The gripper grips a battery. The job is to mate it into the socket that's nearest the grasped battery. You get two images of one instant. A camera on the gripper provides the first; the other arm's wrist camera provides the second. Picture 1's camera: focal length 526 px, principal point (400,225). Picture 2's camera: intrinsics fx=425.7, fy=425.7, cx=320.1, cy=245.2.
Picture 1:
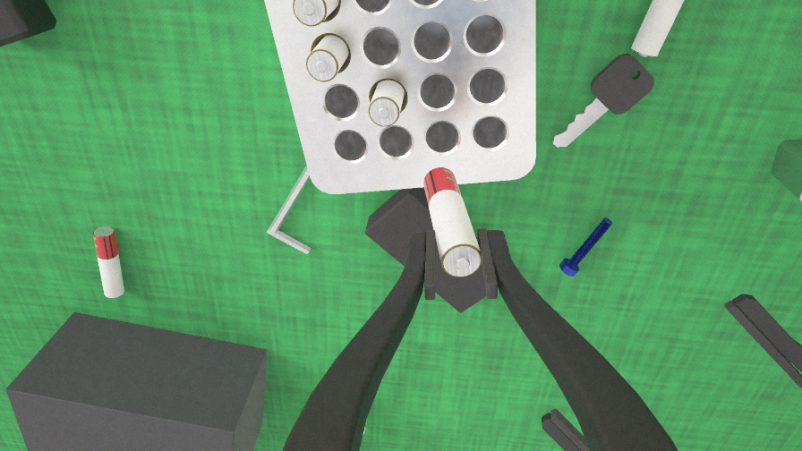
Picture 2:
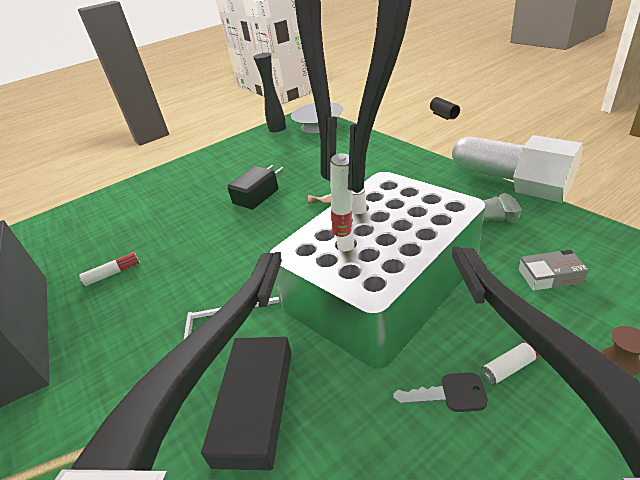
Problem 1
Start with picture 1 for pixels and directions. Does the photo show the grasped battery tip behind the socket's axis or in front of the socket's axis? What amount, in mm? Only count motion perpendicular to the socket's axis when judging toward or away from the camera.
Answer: Behind, 2 mm
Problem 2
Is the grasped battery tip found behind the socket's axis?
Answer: Yes
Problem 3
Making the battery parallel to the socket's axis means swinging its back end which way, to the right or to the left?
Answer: Left
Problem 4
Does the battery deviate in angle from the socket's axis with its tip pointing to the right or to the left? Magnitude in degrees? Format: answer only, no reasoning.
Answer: Left, 9 degrees
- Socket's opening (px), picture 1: (441,138)
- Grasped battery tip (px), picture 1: (439,181)
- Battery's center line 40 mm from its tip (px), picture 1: (459,252)
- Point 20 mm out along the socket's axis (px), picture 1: (440,162)
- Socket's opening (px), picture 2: (349,270)
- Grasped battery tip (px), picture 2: (341,230)
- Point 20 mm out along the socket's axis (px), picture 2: (346,243)
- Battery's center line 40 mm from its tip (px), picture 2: (341,166)
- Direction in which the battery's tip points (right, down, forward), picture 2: [0.03, 0.71, 0.70]
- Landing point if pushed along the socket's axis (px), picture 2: (346,272)
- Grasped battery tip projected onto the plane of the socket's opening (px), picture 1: (441,143)
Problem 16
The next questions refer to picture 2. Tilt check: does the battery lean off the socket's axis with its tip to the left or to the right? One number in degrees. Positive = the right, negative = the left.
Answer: -6
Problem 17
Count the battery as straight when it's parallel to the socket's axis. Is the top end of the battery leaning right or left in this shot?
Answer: Right.
